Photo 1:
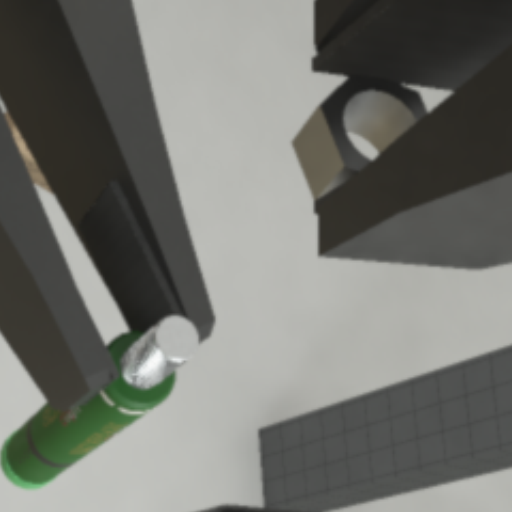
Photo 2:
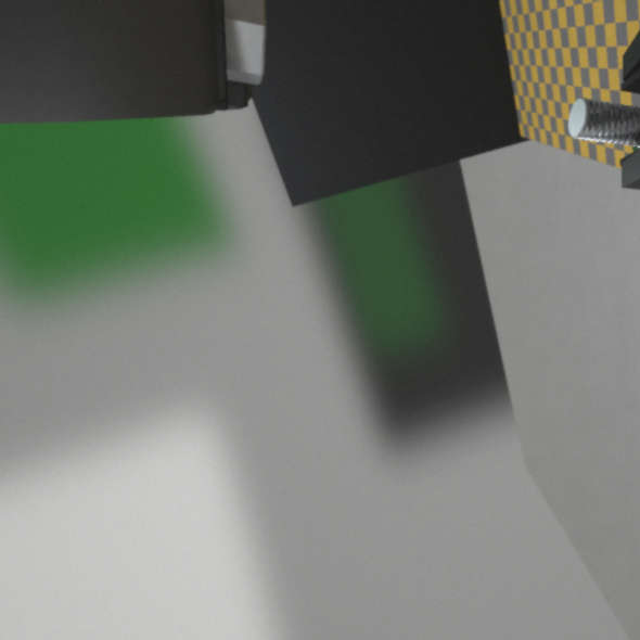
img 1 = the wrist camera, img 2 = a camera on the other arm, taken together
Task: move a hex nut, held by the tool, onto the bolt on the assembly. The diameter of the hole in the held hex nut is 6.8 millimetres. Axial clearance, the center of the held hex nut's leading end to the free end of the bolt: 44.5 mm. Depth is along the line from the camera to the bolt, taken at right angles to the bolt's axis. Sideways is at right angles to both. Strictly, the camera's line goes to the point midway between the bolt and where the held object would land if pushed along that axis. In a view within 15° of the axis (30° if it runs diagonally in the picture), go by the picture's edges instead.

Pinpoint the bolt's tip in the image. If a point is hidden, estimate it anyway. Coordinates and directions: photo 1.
[177, 338]
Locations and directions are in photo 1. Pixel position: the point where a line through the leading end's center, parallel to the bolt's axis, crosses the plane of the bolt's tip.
[151, 338]
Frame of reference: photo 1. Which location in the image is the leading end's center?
[349, 166]
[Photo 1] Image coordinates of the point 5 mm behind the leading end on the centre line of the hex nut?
[382, 128]
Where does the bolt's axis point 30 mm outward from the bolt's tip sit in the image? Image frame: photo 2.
[377, 87]
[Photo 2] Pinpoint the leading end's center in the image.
[262, 40]
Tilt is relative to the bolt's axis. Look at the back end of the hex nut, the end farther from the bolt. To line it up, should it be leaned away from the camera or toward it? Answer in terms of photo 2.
Away
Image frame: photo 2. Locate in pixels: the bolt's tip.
[576, 117]
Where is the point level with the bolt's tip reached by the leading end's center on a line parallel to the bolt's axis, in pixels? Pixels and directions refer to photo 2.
[580, 93]
